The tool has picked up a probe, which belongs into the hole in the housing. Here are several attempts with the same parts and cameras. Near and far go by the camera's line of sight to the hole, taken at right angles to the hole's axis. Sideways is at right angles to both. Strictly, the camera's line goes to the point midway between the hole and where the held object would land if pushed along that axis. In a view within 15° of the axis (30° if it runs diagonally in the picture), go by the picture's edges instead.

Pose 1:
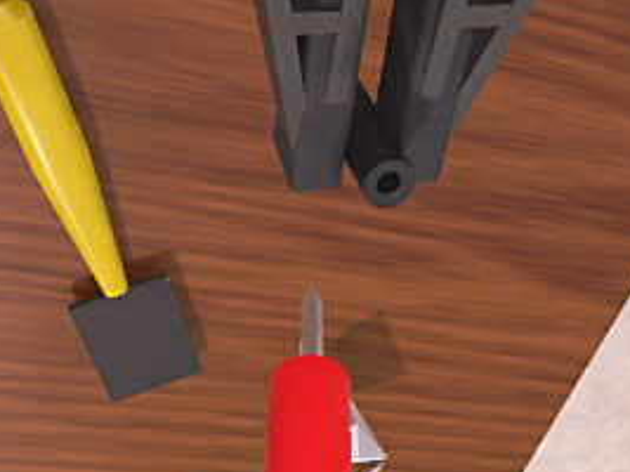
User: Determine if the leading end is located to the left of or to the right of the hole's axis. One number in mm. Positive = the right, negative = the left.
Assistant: -14.1
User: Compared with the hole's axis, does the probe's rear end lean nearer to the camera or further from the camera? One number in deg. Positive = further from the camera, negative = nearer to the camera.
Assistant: -9
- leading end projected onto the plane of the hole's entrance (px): (308, 277)
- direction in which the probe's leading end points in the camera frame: [0.01, -0.72, 0.70]

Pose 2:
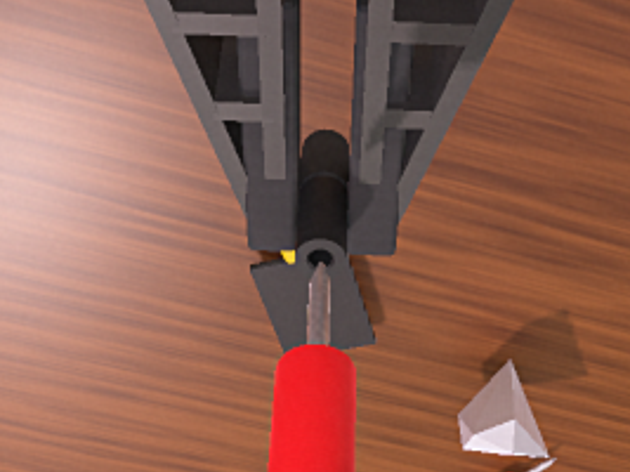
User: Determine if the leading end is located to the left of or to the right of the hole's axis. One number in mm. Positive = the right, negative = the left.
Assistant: 0.1
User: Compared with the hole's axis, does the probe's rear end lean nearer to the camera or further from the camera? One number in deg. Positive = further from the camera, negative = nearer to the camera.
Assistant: 0
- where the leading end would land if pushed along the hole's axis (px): (322, 236)
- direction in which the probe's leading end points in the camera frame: [0.03, -0.78, 0.63]

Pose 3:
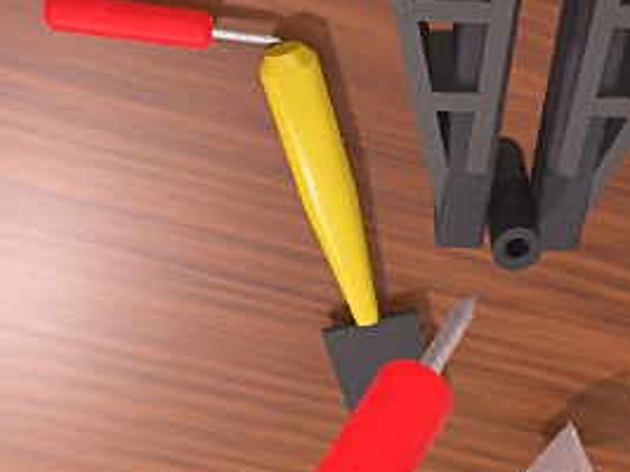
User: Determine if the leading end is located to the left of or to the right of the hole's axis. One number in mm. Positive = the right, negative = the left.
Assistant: -6.2
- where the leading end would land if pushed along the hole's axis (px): (464, 226)
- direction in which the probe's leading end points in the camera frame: [0.42, -0.67, 0.61]

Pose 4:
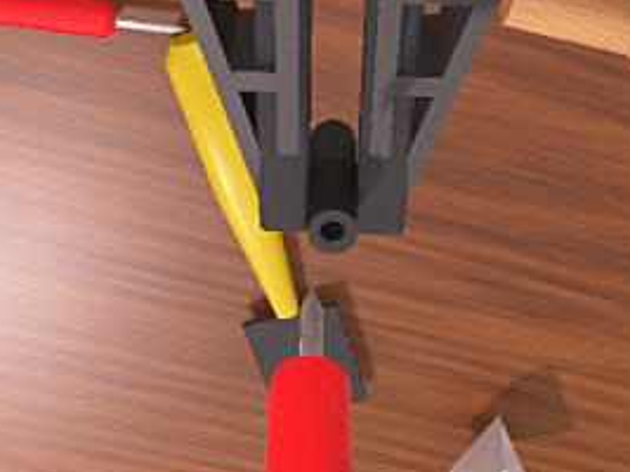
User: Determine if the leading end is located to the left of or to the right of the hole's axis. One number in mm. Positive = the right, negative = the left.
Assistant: -2.5
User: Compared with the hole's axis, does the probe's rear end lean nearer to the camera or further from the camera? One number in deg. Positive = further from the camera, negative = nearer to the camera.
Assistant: -1
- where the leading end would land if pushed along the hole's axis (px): (313, 240)
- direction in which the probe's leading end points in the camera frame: [0.01, -0.71, 0.71]

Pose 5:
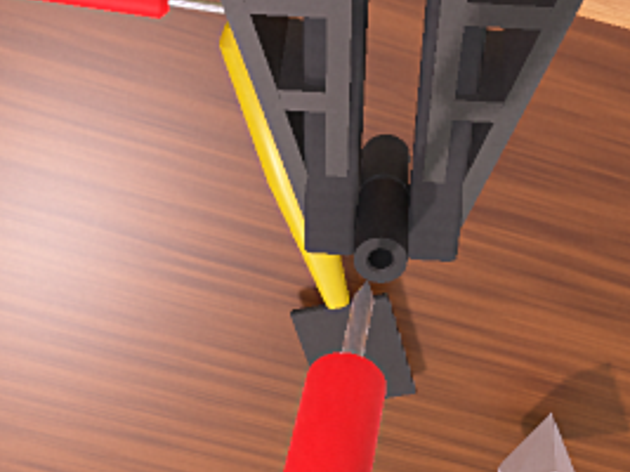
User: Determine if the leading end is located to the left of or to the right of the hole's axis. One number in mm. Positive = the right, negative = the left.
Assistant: -1.5
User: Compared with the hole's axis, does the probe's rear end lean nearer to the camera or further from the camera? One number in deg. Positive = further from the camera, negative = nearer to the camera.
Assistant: 0
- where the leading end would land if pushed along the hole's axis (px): (367, 277)
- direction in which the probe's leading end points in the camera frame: [0.15, -0.73, 0.67]
